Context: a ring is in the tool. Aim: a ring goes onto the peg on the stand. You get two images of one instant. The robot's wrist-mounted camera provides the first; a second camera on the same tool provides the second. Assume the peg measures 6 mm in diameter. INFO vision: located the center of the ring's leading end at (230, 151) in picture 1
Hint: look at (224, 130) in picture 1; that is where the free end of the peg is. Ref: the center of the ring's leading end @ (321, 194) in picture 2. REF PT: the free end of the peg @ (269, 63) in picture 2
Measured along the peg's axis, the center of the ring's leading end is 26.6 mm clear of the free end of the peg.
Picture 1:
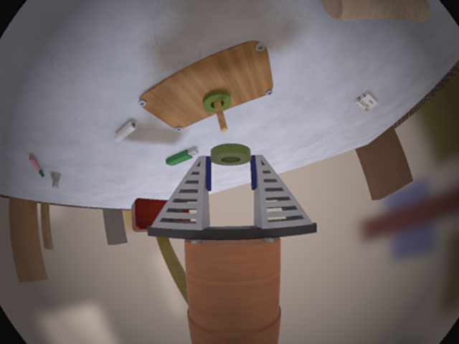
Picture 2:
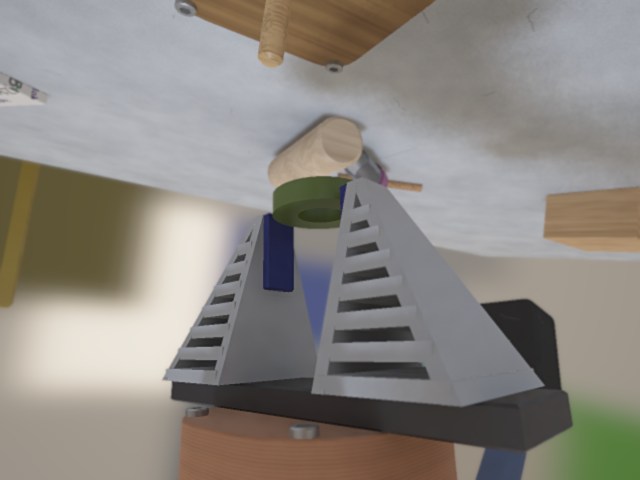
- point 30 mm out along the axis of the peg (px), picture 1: (233, 165)
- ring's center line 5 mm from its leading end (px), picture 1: (230, 158)
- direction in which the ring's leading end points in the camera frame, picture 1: [-0.02, -0.97, 0.25]
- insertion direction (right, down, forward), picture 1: [-0.24, -0.94, 0.25]
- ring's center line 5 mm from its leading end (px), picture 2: (321, 213)
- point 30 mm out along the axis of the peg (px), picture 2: (250, 188)
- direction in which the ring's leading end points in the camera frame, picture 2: [-0.02, -0.97, 0.25]
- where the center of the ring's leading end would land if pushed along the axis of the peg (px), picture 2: (334, 96)
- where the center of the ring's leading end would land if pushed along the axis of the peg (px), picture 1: (221, 116)
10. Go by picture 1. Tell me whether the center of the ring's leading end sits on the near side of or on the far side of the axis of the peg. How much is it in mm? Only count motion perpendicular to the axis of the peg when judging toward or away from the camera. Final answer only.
near side, 21 mm
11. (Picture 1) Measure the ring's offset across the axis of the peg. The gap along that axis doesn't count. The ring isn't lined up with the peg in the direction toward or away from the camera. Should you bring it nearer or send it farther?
Farther
